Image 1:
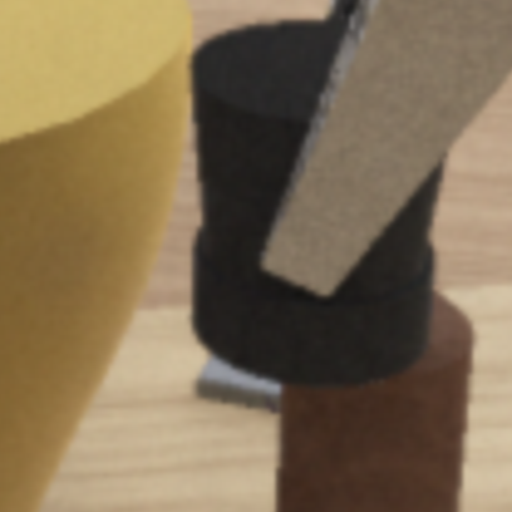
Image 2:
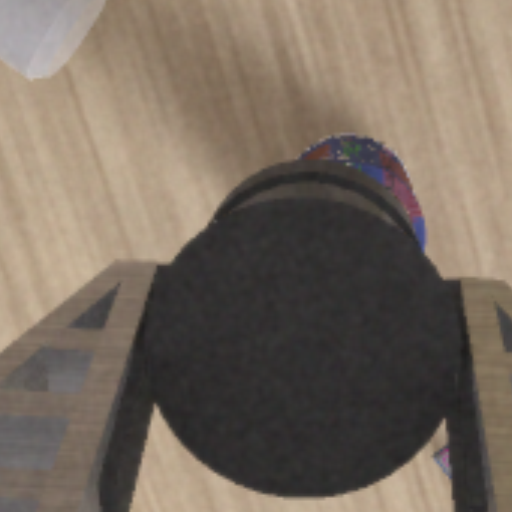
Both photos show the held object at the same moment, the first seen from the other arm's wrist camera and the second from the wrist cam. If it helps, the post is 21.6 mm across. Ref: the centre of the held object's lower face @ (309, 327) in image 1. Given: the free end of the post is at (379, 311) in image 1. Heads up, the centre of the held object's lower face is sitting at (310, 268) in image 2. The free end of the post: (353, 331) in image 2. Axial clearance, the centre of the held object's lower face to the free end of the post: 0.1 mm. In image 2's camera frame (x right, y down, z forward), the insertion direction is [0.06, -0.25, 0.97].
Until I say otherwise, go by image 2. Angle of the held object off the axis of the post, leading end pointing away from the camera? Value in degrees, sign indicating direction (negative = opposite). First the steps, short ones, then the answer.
Leading end at (310, 268)
30 mm back along its center line: (301, 348)
If it were straight, that would be at (301, 348)
The difference has a component of 0.0 px farther from the camera
At about 10.21 px/mm, that's 0.0 / 10.21 = 0.0 mm
Its tail end leans asin(0.0 / 30) = 0° that way
Final answer: 0
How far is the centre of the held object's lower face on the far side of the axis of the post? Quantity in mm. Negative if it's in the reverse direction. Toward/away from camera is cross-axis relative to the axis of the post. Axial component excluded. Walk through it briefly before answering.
Image 2: leading end at (310, 268), post at (353, 331)
Image 1: leading end at (309, 327), post at (379, 311)
Let g be the gap along the axis, d the offset away from image 2's camera, and s the offset to the right in image 2
s ≈ -5.4 mm
In image 2 it looks -7.7 mm out along the axis: 0.3 g + 0.95 d + 0.06 s = -7.7
In image 1 it looks -2.5 mm out along the axis: 0.88 g + 0.01 d + 0.48 s = -2.5
Solving: g = 0.2 mm, d = -7.8 mm
Final answer: -7.8
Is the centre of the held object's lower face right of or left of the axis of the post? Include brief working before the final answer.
Leading end at (310, 268), post at (353, 331)
Gap along the axis ≈ 0.1 mm
Pushed straight on, it lands at (310, 268)
Its miss has a component of 44.6 px left
Scale that way ≈ 8.26 px/mm
Offset = 44.6 / 8.26 = 5.4 mm
Final answer: Left
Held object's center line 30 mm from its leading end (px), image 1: (323, 80)
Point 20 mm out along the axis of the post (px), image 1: (390, 151)
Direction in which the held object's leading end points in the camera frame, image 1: [-0.01, 0.95, 0.33]
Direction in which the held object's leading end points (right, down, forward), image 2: [0.06, -0.25, 0.97]
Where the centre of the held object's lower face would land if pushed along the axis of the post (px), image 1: (309, 328)
